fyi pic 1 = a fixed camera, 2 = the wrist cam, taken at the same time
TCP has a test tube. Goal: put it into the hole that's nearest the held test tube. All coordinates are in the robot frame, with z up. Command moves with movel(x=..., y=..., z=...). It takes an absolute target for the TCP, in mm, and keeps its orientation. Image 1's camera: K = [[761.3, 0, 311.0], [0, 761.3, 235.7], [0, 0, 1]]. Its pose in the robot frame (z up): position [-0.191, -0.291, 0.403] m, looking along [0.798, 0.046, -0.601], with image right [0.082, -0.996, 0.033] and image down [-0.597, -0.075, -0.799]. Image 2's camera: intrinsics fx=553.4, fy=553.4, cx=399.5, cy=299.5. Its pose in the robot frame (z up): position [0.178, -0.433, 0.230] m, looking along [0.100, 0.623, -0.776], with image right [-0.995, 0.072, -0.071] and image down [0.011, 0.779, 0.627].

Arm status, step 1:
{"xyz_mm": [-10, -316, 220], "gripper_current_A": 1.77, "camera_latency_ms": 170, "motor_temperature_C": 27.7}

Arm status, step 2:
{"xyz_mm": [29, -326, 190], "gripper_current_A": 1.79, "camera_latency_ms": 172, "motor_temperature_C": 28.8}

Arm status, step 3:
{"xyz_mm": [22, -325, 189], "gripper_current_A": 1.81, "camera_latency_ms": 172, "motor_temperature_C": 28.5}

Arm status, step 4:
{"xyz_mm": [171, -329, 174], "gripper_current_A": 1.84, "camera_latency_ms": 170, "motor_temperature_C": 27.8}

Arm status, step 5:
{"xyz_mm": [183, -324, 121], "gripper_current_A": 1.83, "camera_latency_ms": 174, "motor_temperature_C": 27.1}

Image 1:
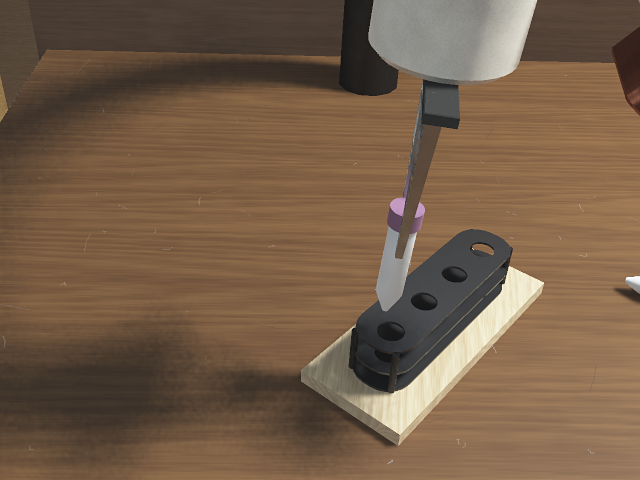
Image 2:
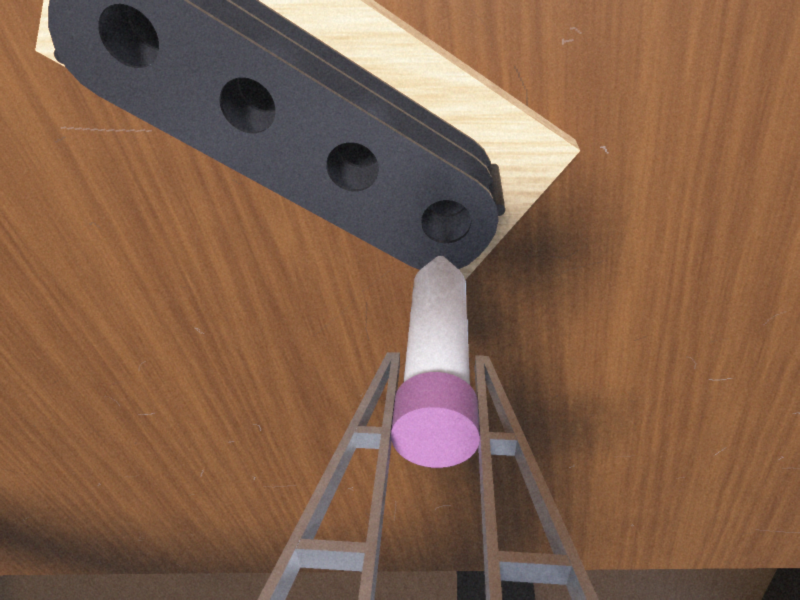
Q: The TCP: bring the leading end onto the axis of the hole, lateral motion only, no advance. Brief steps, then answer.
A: Now at [183, -324, 121]
Move by [-2, -5, 0]
x: 183 - 2 = 181
y: -324 - 5 = -329
z: 121 + 0 = 121
So: movel(x=181, y=-329, z=121)
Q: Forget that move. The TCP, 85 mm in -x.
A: movel(x=98, y=-324, z=121)
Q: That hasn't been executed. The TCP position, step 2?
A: [29, -326, 190]
